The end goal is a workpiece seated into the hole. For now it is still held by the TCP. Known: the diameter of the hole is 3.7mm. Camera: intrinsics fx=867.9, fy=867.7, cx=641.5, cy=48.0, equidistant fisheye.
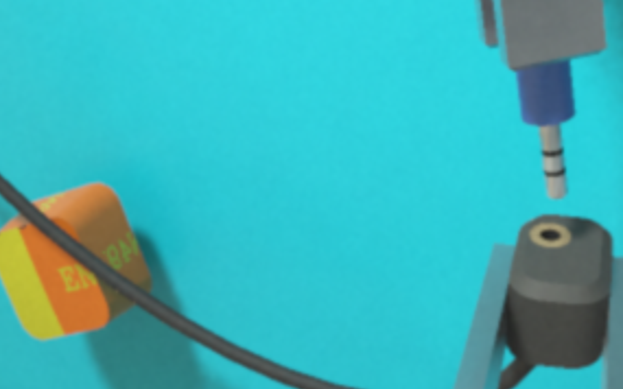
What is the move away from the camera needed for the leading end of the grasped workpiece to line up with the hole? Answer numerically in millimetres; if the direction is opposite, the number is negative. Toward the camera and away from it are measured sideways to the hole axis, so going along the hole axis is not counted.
2.4
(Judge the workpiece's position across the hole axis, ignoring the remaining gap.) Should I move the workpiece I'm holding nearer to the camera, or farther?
I should move it farther.
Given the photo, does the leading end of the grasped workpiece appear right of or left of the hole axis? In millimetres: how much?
right, 0.7 mm
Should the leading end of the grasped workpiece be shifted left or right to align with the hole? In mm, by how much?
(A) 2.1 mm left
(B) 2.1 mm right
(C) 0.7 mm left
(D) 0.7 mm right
C
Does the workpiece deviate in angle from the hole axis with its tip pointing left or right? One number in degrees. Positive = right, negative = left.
10
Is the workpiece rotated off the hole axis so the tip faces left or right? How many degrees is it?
right, 10 deg
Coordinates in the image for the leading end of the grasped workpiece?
(557, 195)
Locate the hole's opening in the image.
(550, 235)
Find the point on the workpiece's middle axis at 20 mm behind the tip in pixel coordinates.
(544, 78)
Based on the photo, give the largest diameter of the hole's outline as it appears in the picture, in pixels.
22 px
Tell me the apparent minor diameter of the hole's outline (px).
12 px
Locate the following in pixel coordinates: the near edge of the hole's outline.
(549, 241)
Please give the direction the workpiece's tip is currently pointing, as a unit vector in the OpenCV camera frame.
[0.07, 0.95, 0.32]
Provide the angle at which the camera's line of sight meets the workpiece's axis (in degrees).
62 deg
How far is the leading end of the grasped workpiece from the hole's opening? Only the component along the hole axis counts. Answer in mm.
9.4 mm
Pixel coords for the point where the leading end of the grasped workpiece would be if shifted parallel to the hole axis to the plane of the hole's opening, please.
(553, 243)
